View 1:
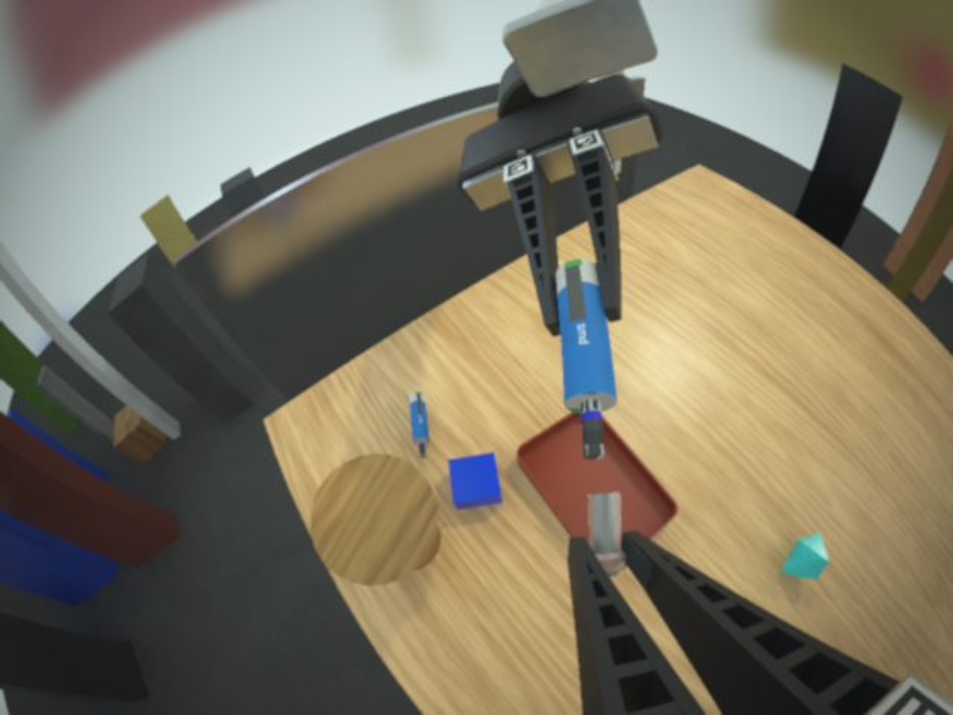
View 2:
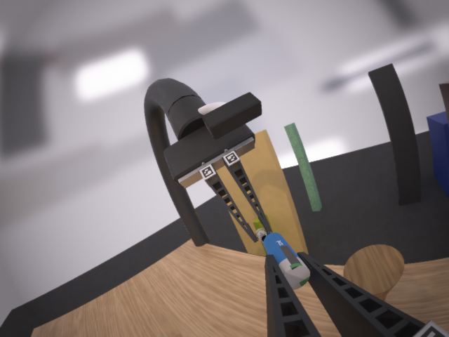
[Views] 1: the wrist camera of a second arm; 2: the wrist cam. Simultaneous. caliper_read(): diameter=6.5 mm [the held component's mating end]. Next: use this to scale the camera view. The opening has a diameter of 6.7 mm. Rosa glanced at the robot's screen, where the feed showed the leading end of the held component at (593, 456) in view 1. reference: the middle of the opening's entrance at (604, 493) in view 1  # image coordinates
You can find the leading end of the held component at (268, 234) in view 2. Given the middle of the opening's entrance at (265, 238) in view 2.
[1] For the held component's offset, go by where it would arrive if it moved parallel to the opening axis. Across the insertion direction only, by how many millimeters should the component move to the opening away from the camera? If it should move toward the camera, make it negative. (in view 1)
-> +5.9 mm

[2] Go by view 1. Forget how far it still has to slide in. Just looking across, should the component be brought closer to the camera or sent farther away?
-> farther away

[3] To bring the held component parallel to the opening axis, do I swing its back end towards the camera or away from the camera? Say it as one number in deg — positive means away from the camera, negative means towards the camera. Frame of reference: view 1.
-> -9

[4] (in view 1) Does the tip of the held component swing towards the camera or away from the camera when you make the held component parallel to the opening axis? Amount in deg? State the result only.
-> Away, 9°

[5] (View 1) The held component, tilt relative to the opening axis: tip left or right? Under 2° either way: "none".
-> none
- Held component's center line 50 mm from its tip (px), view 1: (583, 321)
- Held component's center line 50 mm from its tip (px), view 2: (284, 260)
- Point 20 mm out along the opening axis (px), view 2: (269, 243)
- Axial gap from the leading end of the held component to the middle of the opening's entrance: 1.15 cm
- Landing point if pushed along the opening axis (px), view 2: (266, 232)
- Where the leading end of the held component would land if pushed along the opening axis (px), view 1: (595, 494)

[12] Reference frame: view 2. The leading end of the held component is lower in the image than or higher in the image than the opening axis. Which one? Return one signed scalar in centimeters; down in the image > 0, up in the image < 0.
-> -0.64
